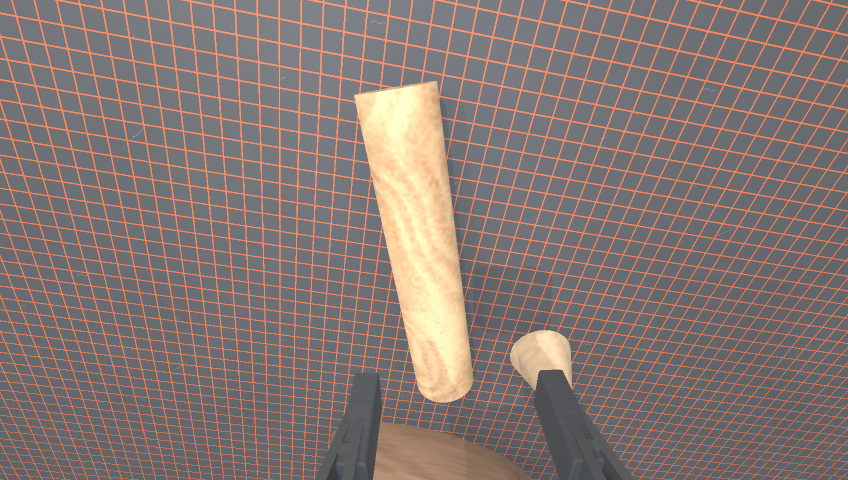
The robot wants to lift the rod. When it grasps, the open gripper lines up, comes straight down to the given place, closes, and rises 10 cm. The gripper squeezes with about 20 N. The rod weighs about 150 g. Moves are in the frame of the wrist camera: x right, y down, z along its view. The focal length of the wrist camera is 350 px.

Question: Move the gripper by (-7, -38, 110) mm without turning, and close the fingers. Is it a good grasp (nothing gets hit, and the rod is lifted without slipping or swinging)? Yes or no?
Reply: Yes

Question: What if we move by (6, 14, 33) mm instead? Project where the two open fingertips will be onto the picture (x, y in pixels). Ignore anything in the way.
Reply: (403, 389) and (524, 387)

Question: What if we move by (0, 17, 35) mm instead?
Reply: (390, 393) and (509, 391)

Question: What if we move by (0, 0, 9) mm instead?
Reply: (383, 379) and (527, 376)

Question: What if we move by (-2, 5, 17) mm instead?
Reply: (382, 381) and (516, 379)

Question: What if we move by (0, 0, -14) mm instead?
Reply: (375, 409) and (550, 406)

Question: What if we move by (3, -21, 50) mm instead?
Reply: (399, 301) and (507, 299)
